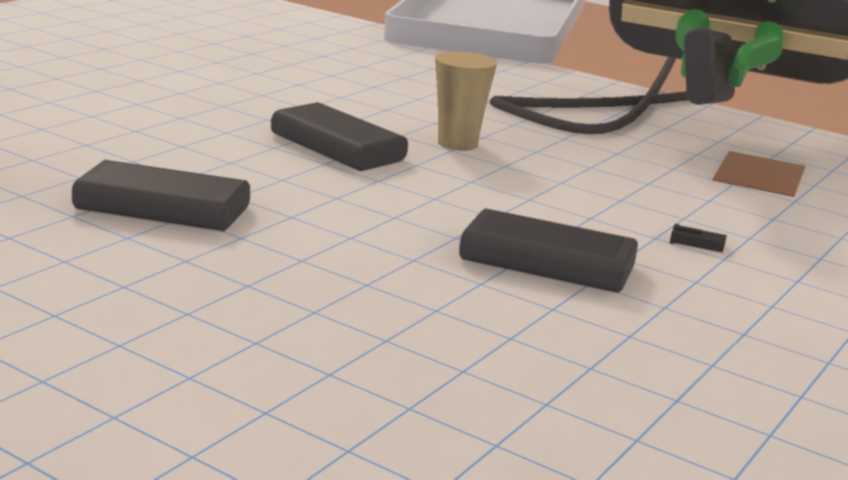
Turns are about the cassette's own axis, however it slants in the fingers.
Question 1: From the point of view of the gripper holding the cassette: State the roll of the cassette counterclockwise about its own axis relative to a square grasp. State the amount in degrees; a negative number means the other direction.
-15
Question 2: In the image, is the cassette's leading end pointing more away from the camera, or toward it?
Toward
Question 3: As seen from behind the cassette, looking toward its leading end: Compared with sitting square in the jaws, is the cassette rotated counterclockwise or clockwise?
Clockwise
